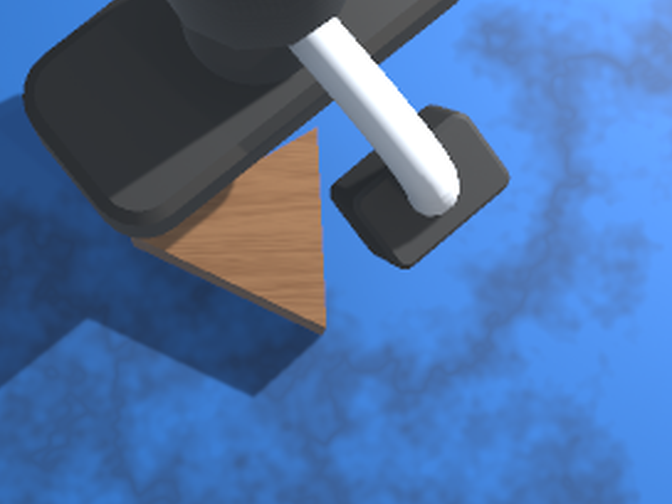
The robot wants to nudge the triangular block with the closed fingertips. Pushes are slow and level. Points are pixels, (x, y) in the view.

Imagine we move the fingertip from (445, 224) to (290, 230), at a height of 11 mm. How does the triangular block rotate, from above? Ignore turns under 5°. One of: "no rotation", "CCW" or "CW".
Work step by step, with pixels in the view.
In the view, it goes mostly left.
The center of mass is at (257, 235).
The push's line passes through the center of mass.
Pushing left, through the center of mass, slides it with almost no turn.
Answer: no rotation
